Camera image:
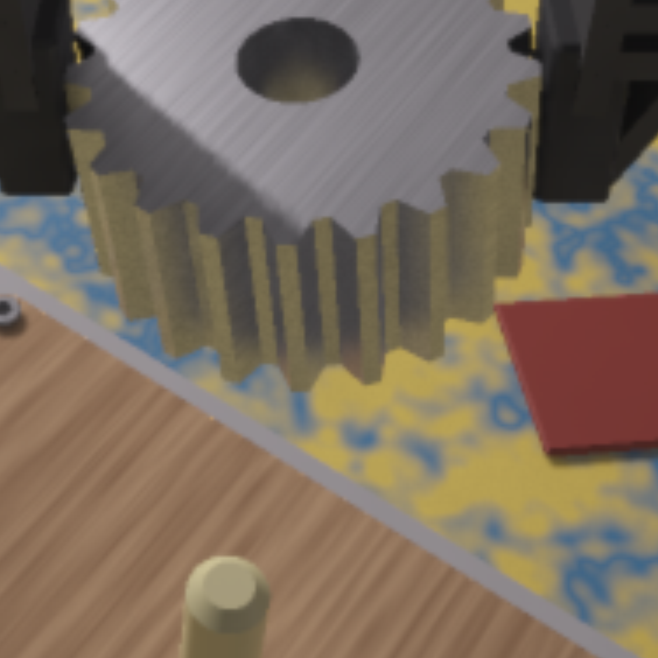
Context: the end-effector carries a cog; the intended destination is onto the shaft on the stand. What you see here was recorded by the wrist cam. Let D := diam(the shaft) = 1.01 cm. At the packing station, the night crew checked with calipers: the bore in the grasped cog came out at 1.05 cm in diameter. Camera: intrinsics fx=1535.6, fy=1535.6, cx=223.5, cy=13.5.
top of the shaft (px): (229, 585)
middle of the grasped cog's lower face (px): (309, 207)
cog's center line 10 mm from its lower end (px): (303, 131)
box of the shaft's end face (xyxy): [203, 561, 255, 609]
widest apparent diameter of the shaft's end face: 52 px
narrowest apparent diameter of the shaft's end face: 47 px
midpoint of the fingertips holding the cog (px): (301, 167)
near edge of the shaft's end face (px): (226, 608)
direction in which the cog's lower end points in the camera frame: [0.09, 0.74, 0.66]
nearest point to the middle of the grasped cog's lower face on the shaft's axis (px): (274, 205)
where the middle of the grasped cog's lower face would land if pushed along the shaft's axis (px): (256, 586)

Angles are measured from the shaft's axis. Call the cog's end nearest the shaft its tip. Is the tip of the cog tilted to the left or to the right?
The tip is tilted to the right.

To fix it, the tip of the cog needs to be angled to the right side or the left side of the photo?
It needs to be angled to the left side.

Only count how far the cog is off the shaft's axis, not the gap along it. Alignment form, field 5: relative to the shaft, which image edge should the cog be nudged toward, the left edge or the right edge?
Left edge

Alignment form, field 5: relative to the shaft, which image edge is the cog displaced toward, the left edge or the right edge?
Right edge

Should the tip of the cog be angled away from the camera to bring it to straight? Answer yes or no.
no
